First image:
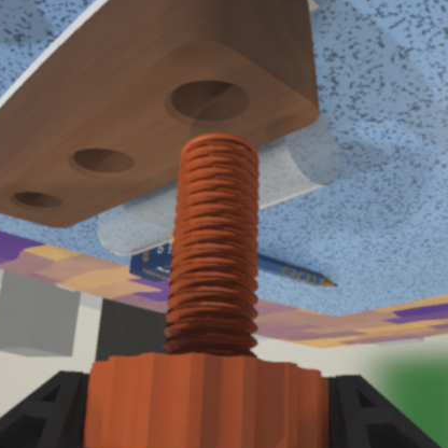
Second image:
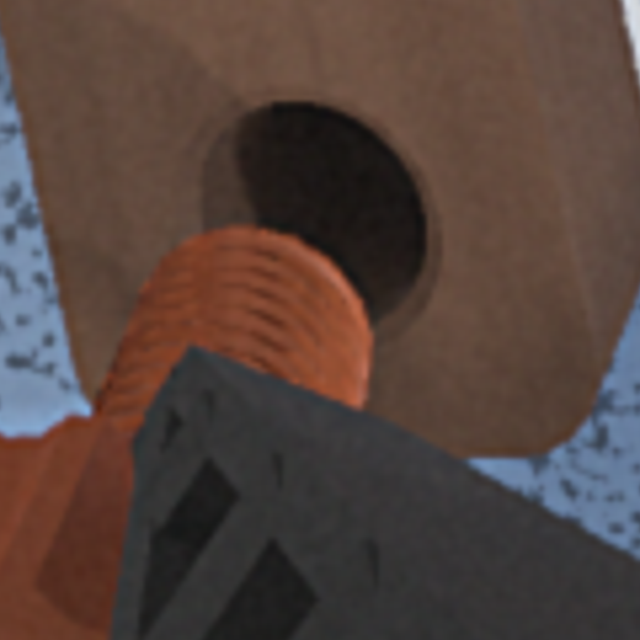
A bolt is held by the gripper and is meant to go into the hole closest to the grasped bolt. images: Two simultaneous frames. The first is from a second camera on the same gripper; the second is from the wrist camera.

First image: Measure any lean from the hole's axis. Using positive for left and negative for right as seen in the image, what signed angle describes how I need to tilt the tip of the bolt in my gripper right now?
1.5°

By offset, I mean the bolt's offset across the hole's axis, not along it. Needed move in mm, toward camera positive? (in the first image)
-2 mm

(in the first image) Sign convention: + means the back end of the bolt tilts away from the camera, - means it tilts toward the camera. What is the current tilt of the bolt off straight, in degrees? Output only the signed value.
-9.6

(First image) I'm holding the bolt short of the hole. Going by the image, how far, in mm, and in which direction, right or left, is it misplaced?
2 mm, right

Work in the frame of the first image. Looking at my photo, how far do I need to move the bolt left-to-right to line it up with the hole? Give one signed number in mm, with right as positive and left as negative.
-2 mm
